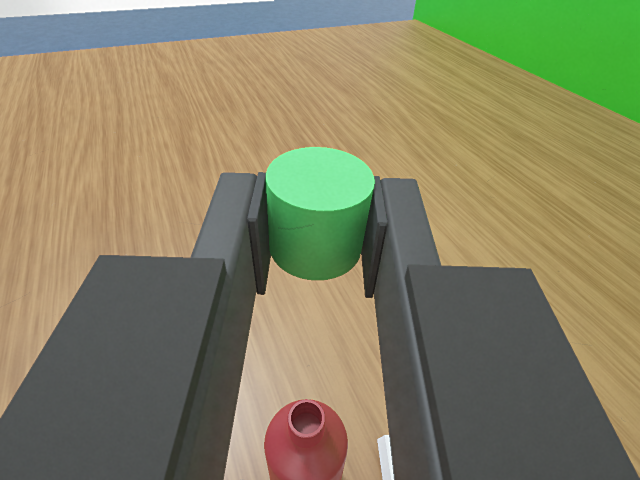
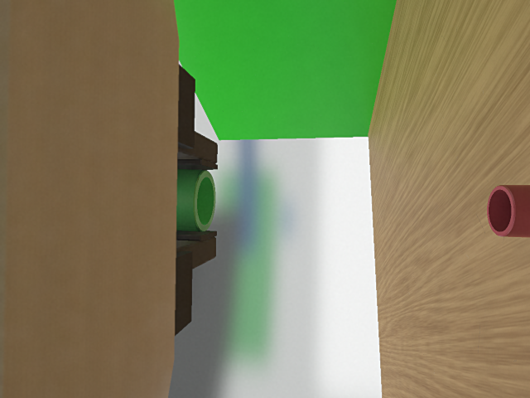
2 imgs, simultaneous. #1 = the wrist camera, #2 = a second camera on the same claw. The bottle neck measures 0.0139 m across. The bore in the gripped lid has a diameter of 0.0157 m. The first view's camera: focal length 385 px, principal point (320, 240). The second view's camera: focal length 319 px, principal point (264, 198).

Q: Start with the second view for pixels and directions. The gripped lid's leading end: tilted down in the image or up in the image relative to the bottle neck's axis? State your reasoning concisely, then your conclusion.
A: Leading end at (206, 201)
10 mm back along its center line: (177, 199)
If it were straight, that would be at (177, 200)
The difference has a component of 0.9 px up in the image
At about 3.0 px/mm, that's 0.9 / 3.0 = 0.3 mm
Its rear end leans asin(0.3 / 10) = 2° that way, so its leading end points down in the image
So: down
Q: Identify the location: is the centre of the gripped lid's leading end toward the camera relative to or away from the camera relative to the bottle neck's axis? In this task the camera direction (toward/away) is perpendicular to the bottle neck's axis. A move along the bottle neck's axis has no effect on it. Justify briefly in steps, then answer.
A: The second view: leading end at (206, 201), bottle neck at (499, 210)
The first view: leading end at (315, 245), bottle neck at (306, 417)
Let g be the gap along the axis, d the offset away from the second view's camera, and s the offset downward in the second view
s ≈ -1.5 mm
In the second view it looks 77.5 mm out along the axis: 0.9 g + 0.43 d = 77.5
In the first view it looks 34.5 mm out along the axis: 0.37 g + 0.93 d + 0.02 s = 34.5
Solving: g = 84.4 mm, d = 3.5 mm
So: away
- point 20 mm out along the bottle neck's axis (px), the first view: (306, 392)
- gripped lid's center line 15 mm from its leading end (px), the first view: (319, 191)
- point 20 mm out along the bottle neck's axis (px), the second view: (419, 209)
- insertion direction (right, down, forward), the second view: [0.98, 0.01, -0.18]
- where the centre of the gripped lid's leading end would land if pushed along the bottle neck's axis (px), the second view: (493, 205)
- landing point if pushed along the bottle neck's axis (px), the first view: (310, 408)
